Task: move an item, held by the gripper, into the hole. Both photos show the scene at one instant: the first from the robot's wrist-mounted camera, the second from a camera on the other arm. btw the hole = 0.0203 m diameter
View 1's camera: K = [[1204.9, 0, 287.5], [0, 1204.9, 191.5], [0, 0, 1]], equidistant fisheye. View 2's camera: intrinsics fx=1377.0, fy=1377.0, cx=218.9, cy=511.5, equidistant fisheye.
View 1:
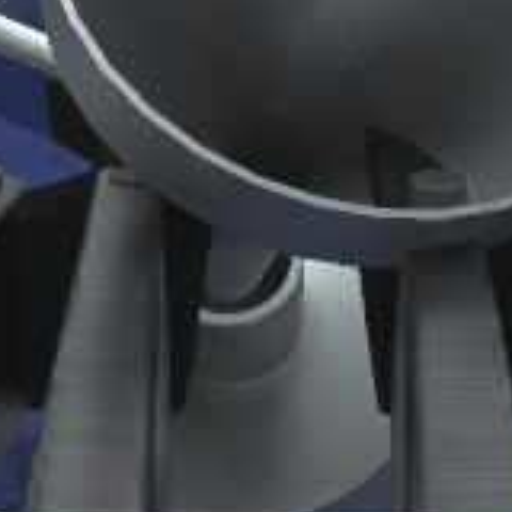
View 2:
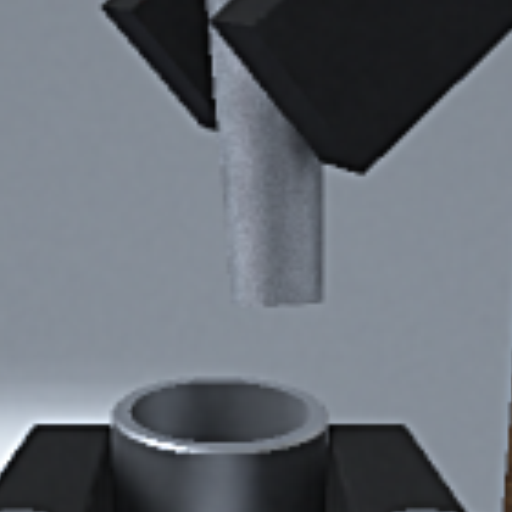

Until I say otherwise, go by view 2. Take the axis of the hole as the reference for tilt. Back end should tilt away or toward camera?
toward

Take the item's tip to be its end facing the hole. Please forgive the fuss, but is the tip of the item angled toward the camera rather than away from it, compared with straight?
Yes

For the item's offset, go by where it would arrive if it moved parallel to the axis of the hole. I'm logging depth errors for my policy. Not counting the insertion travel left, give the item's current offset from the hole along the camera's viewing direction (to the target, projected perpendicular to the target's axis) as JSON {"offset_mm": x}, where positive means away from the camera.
{"offset_mm": 4.1}

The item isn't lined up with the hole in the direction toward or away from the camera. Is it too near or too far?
Too far

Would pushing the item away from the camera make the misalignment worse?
Yes

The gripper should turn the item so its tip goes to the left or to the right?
So the tip goes to the left.

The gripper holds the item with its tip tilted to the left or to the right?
The tip is tilted to the right.

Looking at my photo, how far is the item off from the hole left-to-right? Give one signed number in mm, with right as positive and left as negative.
+6.2 mm

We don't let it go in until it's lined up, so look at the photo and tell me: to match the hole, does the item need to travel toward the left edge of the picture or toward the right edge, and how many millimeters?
Toward the left edge, 6.2 mm

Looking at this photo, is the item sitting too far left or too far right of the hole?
It's sitting too far right.
